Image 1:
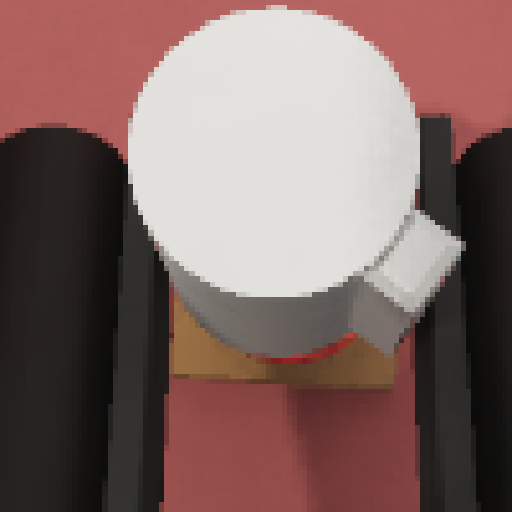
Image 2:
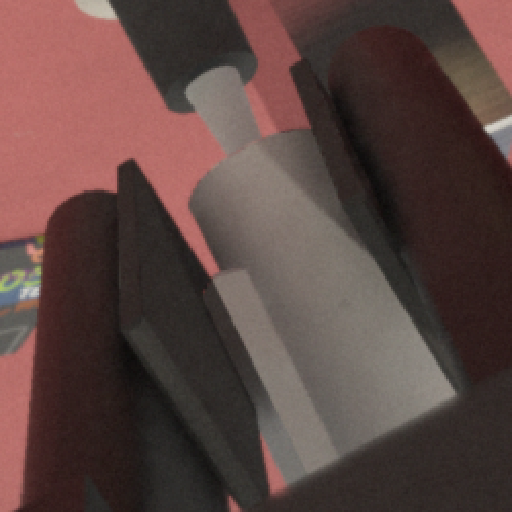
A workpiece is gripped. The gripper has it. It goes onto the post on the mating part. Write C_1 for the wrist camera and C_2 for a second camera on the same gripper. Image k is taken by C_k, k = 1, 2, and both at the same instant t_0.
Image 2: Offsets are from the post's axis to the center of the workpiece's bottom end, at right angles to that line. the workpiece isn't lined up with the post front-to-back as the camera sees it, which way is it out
forward, toward the camera

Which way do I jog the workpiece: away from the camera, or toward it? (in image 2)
away

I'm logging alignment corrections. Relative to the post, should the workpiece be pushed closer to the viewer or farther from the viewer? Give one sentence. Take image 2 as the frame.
It should be pushed farther from the viewer.
